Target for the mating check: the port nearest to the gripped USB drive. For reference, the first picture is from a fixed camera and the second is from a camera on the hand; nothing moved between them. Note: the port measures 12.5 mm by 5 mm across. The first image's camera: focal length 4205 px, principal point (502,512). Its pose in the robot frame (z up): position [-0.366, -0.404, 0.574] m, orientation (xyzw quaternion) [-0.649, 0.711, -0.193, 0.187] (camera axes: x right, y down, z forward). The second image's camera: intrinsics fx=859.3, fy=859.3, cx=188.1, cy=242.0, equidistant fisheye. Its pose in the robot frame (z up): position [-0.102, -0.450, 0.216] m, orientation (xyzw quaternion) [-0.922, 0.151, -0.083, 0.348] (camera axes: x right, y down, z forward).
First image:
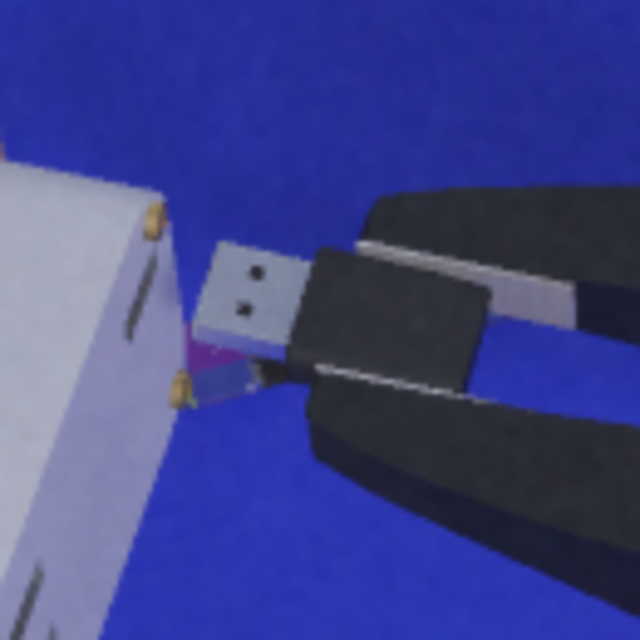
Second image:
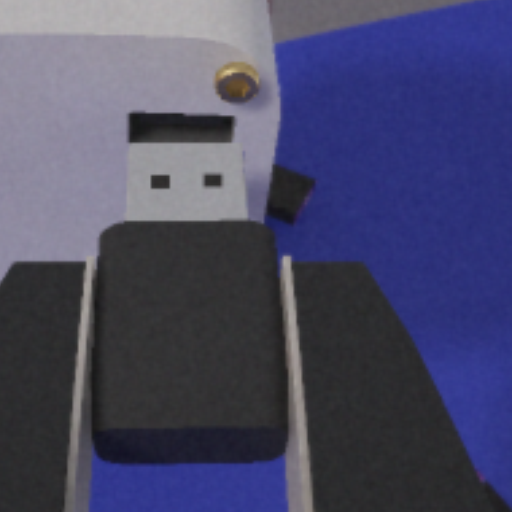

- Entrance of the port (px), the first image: (141,295)
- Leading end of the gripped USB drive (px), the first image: (205,290)
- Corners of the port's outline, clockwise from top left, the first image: (154,243), (158,266), (128,348), (124,325)
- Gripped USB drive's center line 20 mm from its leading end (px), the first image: (365,327)
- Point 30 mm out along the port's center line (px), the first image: (378,345)
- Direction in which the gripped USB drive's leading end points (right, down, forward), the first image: [-0.97, -0.23, 0.08]
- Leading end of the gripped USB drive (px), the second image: (185,155)
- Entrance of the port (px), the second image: (181,130)
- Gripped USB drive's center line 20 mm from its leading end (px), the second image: (188,312)
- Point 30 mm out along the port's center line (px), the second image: (179,340)
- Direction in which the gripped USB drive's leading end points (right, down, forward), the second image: [-0.01, -0.79, 0.61]
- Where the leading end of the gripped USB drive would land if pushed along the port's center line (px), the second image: (186,106)
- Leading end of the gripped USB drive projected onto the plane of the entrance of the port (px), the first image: (139,276)
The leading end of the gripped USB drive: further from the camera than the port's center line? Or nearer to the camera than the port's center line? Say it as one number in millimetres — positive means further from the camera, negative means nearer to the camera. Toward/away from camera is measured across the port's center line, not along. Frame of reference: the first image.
-2.8
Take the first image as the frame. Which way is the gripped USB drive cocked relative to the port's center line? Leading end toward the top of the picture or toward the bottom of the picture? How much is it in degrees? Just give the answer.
1° up
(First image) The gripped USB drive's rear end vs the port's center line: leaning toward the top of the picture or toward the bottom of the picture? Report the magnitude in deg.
1° down
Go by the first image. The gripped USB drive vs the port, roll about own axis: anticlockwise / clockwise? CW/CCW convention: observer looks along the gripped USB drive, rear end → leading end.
Anticlockwise
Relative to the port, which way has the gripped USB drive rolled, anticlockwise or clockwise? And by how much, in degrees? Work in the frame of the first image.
3° anticlockwise
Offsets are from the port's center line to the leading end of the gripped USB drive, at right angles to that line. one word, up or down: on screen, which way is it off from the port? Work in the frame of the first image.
up
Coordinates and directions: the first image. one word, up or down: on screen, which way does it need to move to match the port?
down
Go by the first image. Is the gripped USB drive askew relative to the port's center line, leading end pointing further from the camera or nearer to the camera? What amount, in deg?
4° nearer
